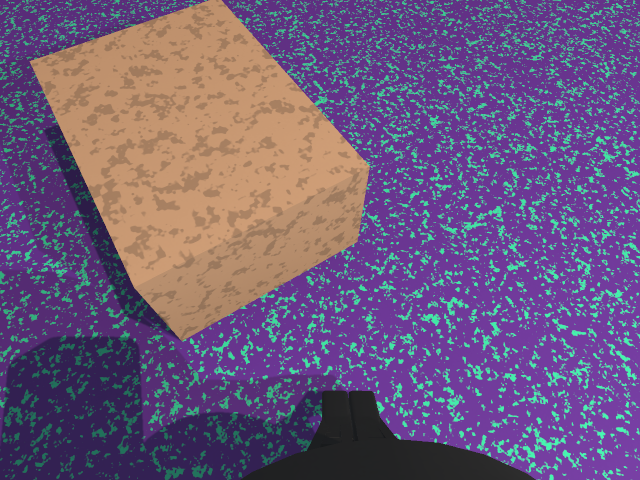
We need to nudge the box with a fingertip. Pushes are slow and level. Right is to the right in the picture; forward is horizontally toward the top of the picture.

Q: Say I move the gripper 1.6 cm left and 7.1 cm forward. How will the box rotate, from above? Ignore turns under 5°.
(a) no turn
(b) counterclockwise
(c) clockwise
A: b
